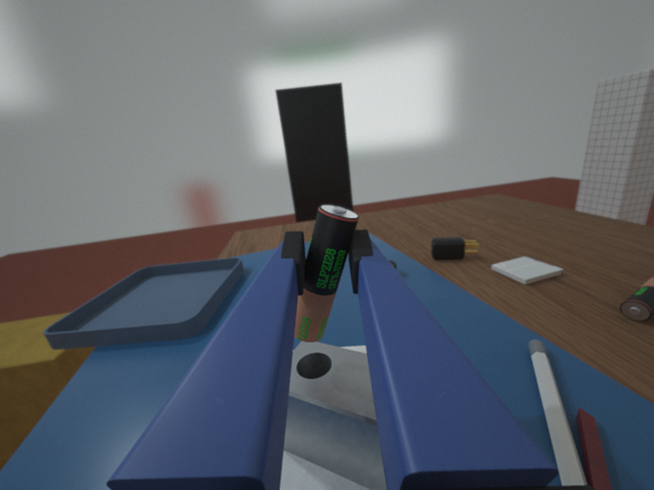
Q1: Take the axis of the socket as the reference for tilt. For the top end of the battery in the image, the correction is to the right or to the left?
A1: left
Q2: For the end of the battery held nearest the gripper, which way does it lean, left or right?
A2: right
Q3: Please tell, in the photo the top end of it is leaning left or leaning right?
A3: right
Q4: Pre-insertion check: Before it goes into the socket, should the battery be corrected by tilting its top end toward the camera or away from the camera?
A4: Its top end should be tilted 4° away from the camera.
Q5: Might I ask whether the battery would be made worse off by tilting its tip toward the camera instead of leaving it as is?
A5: No
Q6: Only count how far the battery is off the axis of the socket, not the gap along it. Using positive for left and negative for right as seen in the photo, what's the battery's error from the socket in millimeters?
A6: +1.1 mm
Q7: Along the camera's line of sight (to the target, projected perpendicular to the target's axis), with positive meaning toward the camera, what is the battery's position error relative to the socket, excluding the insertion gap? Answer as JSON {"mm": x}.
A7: {"mm": -4.1}
